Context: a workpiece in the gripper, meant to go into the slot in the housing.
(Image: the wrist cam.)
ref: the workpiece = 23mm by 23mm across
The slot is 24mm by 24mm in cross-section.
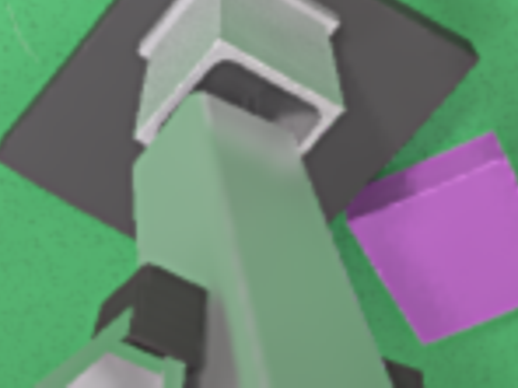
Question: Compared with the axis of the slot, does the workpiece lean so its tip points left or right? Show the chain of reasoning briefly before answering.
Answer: Tip at (213, 154)
50 mm back along its center line: (253, 338)
If it were straight, that would be at (205, 344)
The difference has a component of 48.5 px right
At about 7.5 px/mm, that's 48.5 / 7.5 = 6.5 mm
Its rear end leans asin(6.5 / 50) = 7° that way, so its tip points left
=> left
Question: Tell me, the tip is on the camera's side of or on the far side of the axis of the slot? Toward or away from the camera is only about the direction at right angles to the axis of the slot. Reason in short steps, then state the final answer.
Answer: Tip at (213, 154), slot at (238, 127)
Gap along the axis ≈ 5.1 mm
Pushed straight in, it lands at (213, 139)
Its miss has a component of 12.8 px away from the camera
Scale that way ≈ 4.18 px/mm
Offset = 12.8 / 4.18 = 3.1 mm
=> far side
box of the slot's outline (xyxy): [148, 52, 329, 193]
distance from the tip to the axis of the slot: 5.5 mm
